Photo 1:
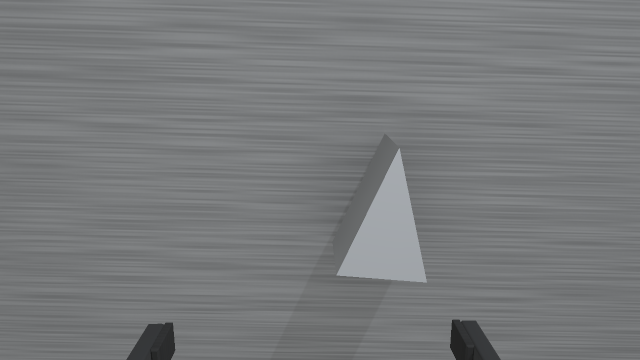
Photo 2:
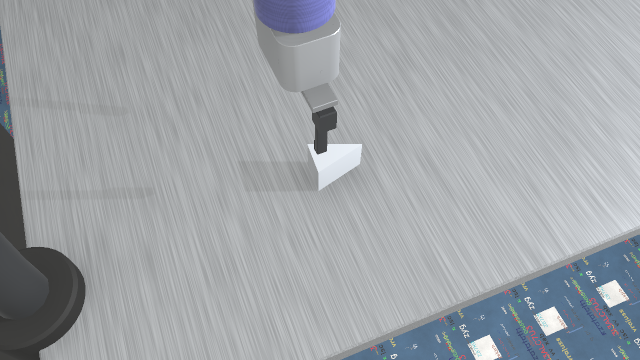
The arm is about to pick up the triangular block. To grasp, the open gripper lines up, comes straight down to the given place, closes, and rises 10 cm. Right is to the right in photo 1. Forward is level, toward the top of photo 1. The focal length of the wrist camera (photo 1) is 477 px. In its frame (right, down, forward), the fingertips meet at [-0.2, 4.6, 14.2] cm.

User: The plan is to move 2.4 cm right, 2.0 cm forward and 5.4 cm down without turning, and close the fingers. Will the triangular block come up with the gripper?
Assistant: Yes

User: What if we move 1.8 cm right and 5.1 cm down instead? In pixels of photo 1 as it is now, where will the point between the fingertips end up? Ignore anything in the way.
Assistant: [357, 264]

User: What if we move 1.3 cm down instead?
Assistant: [313, 312]

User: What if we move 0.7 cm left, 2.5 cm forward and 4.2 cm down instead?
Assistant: [293, 212]

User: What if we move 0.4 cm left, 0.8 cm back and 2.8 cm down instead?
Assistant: [301, 310]
